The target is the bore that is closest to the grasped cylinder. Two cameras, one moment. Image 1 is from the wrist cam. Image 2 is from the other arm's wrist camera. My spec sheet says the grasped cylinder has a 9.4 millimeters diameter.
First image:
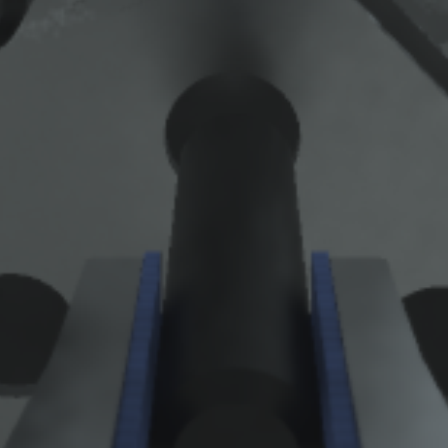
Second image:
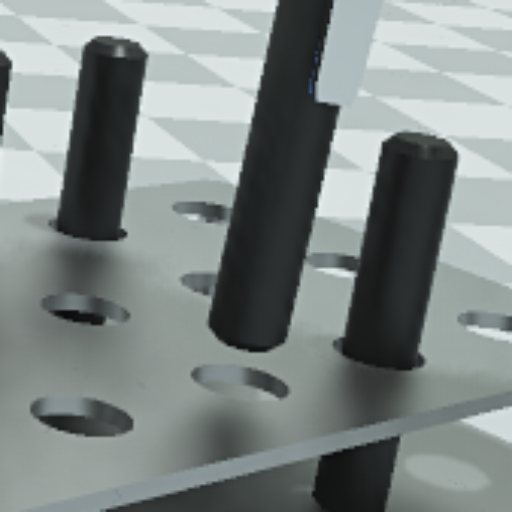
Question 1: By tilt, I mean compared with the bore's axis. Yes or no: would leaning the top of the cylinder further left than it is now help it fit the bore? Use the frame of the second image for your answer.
yes
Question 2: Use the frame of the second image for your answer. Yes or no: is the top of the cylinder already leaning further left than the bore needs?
no
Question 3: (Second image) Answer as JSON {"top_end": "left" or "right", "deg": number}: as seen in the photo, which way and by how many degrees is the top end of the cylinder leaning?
{"top_end": "right", "deg": 2.1}
